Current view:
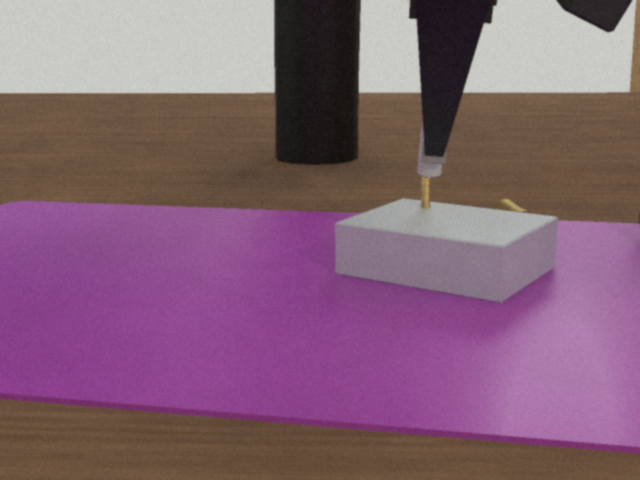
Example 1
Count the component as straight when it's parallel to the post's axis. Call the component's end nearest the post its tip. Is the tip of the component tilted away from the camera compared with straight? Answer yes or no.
yes

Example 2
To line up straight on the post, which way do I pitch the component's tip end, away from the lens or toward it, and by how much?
Toward the lens, 10°

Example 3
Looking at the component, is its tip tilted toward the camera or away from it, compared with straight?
away

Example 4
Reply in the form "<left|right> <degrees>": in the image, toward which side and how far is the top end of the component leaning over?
right 4

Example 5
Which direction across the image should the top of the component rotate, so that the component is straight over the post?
Left

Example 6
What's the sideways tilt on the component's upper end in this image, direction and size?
Right, 4°

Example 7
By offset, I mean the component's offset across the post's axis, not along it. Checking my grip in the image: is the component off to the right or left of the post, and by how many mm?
Right, 1 mm
